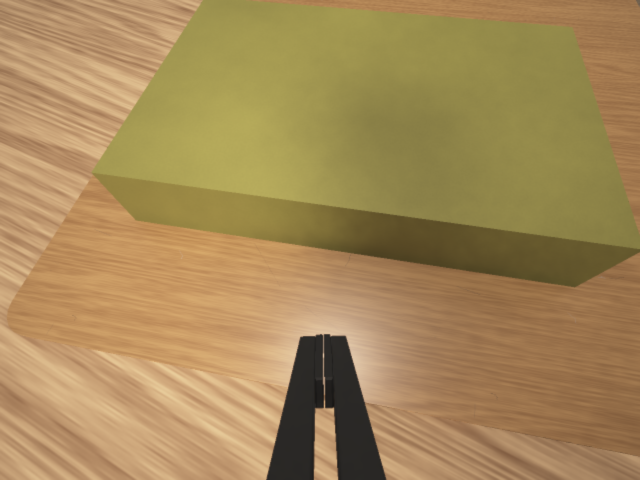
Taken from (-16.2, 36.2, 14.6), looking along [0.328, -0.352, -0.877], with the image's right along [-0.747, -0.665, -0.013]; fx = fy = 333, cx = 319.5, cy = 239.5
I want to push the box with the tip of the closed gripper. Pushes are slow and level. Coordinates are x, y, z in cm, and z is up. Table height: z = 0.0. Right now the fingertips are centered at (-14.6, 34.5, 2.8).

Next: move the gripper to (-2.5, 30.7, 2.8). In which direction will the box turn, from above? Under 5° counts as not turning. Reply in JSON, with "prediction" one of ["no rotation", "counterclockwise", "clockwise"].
{"prediction": "clockwise"}

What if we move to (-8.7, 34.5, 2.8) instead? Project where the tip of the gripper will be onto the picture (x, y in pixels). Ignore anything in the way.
(212, 245)

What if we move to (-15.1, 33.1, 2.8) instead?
(358, 324)

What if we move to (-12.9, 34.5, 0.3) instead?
(293, 330)

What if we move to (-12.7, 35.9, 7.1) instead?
(221, 295)

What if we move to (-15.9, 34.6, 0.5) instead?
(346, 380)
